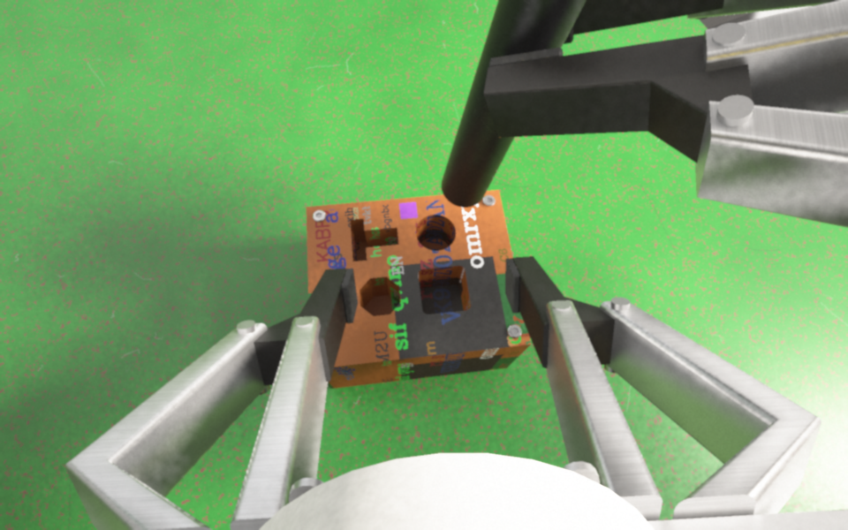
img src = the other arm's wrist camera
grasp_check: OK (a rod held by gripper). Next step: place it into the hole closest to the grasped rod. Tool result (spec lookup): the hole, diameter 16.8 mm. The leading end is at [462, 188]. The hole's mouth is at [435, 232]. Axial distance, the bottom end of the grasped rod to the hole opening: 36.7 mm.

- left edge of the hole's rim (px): [416, 229]
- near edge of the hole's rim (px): [433, 250]
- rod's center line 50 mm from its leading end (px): [502, 93]
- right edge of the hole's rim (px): [455, 235]
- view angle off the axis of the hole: 27°
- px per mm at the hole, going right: 2.4
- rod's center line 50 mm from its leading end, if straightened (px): [483, 80]
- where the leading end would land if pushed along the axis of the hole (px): [453, 235]

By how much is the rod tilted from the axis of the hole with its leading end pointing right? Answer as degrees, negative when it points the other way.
-6

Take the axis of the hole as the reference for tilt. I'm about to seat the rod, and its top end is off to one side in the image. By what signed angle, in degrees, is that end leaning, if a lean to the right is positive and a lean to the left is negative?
6°

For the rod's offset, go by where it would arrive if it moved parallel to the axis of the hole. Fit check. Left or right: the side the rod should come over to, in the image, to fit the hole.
Left

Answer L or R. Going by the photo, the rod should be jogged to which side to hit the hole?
L

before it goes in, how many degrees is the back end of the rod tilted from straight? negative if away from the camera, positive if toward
+4°

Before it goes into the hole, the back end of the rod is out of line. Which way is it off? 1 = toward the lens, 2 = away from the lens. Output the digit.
1
